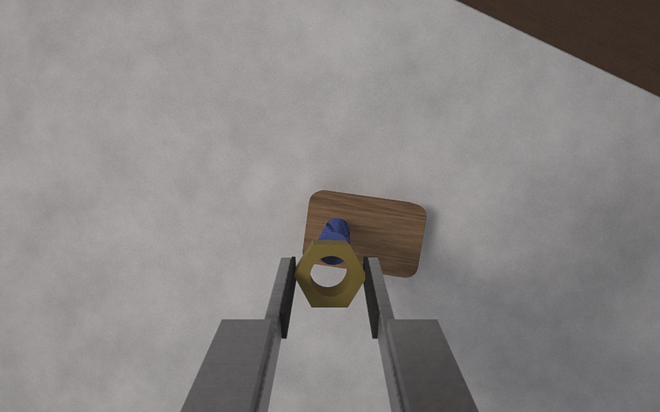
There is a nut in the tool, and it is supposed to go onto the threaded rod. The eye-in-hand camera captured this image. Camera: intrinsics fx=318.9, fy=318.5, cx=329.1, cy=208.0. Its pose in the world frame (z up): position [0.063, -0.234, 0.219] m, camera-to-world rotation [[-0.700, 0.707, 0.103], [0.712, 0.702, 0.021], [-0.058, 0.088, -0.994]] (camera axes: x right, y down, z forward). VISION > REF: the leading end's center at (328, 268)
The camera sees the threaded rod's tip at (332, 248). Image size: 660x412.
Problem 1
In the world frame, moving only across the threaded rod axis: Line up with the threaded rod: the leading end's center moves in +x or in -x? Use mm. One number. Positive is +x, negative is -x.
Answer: -7

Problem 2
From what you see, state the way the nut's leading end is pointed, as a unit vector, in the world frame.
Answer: [0.13, -0.07, -0.99]

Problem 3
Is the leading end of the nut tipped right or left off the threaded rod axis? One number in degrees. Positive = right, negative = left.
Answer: -8

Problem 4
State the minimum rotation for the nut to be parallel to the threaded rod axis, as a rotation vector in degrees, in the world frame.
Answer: [4, 7, 0]

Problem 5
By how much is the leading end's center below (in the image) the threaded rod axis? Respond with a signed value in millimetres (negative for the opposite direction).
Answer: +8

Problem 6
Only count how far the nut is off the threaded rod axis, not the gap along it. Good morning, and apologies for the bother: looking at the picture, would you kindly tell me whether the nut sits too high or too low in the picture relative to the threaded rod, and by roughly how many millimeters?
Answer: Too low, by 8 mm

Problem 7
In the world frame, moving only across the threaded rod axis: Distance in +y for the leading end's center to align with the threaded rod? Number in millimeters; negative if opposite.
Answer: -4

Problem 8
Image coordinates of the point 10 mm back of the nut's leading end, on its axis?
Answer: (330, 274)

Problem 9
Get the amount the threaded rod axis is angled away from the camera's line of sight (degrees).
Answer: 13

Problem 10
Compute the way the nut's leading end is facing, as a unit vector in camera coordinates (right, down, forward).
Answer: [-0.08, -0.04, 1.00]

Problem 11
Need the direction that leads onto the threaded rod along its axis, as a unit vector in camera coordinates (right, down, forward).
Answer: [0.06, -0.09, 0.99]

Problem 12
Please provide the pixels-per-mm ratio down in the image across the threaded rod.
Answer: 2.2

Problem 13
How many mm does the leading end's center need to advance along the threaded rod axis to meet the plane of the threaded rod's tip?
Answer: Can't tell exactly from nearly end-on: probably 0 to 12 mm. A look from the side would settle it.

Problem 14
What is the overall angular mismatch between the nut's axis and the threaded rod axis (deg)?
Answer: 8
